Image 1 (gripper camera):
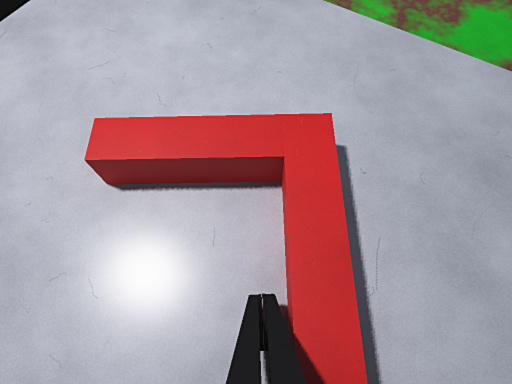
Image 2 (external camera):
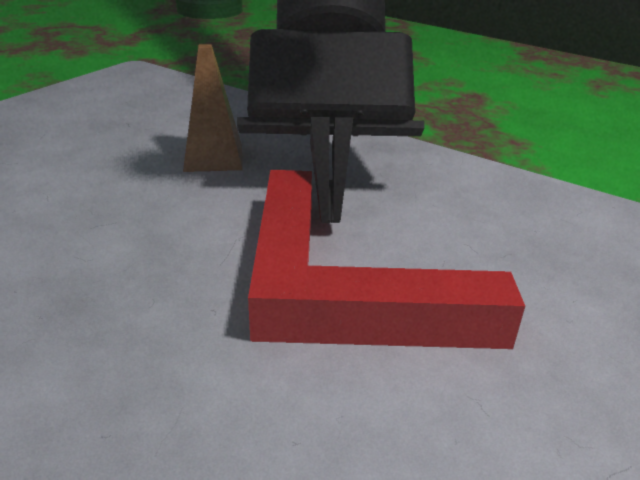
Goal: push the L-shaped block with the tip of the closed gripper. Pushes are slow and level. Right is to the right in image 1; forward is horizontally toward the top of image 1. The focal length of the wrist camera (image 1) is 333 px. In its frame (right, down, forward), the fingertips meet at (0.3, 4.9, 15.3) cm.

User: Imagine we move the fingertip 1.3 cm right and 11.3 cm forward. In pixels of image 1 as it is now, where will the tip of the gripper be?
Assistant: (281, 104)

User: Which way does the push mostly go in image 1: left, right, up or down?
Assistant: up

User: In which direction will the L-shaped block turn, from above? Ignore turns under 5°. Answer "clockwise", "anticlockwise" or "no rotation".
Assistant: anticlockwise

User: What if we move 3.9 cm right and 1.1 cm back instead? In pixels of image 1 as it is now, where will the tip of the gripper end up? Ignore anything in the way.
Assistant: (351, 323)

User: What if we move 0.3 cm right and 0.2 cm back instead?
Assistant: (268, 301)

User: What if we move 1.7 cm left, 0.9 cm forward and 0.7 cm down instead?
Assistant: (227, 281)

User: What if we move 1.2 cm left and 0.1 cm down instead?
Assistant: (236, 298)
